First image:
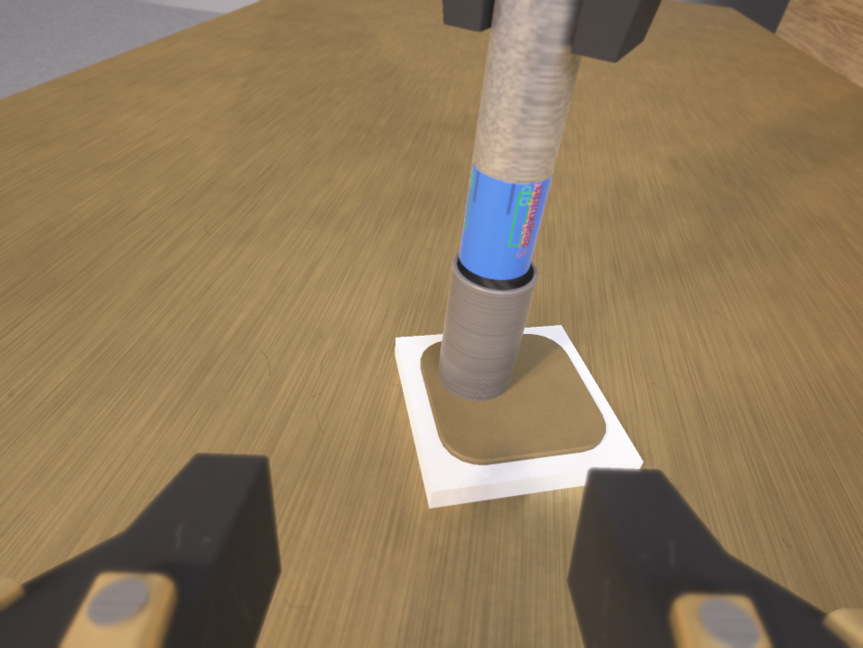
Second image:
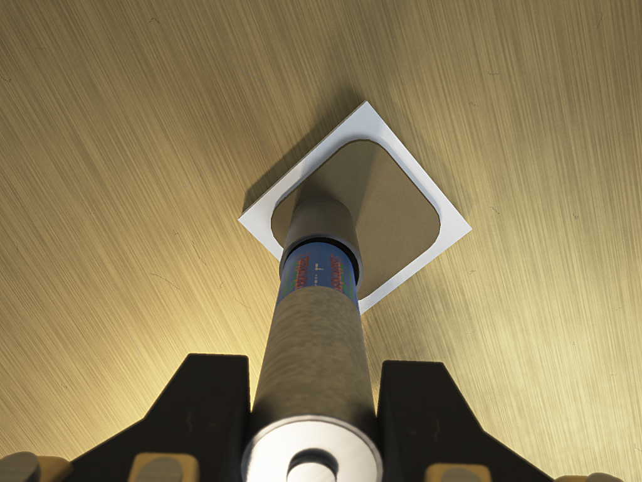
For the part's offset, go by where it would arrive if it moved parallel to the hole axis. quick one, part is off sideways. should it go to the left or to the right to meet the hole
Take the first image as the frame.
to the right
